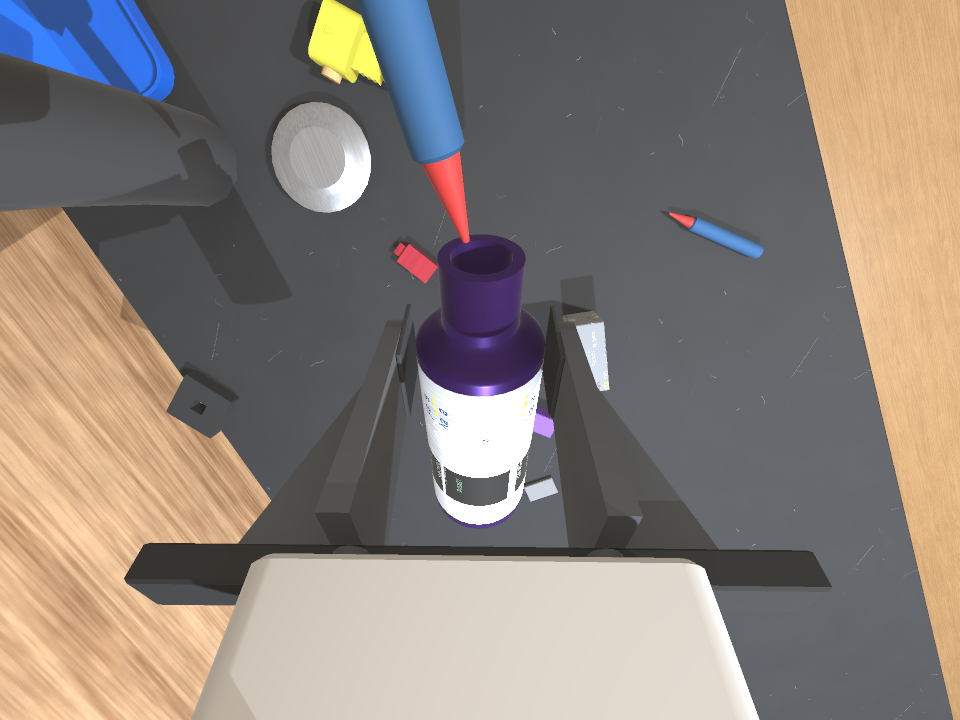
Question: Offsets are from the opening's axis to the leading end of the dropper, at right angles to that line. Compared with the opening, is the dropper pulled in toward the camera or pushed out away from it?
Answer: Pulled in
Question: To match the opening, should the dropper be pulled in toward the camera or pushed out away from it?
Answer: Pushed out
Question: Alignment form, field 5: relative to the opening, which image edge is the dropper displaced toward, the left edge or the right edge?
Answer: Left edge
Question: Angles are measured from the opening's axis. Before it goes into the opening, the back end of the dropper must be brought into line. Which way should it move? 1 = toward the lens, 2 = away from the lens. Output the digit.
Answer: 1
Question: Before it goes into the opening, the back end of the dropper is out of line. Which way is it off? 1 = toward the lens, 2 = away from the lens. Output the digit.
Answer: 2
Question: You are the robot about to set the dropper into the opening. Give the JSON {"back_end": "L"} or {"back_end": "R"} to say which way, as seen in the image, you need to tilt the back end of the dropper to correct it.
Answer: {"back_end": "R"}
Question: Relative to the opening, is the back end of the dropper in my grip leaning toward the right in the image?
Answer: No
